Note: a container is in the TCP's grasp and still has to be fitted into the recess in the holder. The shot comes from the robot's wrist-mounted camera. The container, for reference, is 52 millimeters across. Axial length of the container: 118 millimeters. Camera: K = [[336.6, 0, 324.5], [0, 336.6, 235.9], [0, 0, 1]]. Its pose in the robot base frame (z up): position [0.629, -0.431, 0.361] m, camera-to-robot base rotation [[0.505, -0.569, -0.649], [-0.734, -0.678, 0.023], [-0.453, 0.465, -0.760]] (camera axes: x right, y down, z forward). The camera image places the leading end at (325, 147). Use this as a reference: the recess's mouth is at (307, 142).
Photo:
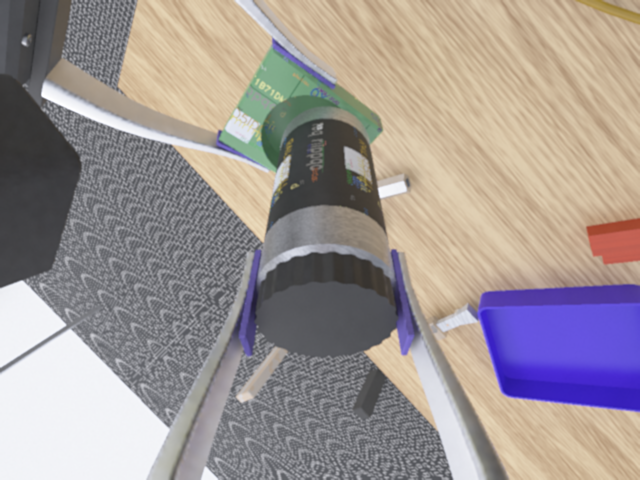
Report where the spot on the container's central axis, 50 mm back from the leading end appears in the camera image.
(325, 201)
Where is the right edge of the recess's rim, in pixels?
(354, 143)
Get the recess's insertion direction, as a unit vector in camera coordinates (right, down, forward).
[0.00, -0.71, 0.71]
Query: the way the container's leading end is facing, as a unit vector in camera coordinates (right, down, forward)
[0.00, -0.71, 0.71]
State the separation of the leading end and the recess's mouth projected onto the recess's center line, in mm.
1.9 mm
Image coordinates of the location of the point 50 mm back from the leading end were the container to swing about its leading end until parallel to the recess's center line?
(325, 201)
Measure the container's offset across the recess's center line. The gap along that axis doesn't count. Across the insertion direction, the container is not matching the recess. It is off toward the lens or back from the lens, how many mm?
Back from the lens, 2.3 mm.
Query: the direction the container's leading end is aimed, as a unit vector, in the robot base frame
[-0.06, 0.50, -0.87]
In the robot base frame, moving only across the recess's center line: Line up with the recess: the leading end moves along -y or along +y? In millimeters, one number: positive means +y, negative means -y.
+8.9
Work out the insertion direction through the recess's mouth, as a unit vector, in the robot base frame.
[-0.06, 0.50, -0.87]
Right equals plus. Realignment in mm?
-10.5 mm
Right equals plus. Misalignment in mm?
10.5 mm
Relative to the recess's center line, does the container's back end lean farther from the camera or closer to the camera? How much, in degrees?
0 degrees
